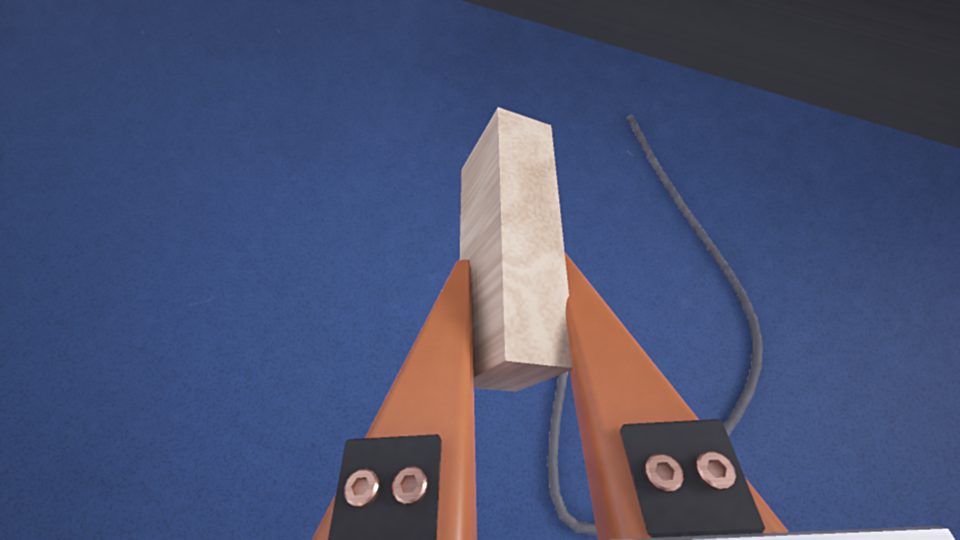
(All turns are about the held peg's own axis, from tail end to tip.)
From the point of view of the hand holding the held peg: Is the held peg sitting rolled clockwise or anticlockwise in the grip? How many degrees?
Clockwise, 27.2 deg

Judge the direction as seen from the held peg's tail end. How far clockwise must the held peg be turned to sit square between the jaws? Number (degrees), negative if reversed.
-27.2

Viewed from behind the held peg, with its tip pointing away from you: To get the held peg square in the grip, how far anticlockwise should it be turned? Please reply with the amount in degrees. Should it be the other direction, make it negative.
27.2
